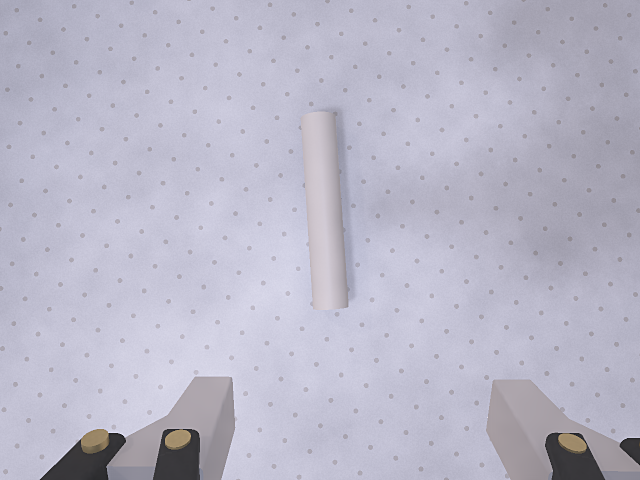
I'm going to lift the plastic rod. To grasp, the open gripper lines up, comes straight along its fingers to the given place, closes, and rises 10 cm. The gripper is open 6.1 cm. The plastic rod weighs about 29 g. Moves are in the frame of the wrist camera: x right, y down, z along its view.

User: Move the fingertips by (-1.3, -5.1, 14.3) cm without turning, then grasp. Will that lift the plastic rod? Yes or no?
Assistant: Yes

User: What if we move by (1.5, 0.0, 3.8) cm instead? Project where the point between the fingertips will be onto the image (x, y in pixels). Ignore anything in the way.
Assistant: (397, 362)

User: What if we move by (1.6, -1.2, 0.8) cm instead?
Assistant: (419, 347)

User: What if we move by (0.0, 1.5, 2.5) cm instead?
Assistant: (353, 426)

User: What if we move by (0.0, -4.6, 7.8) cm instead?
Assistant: (344, 225)
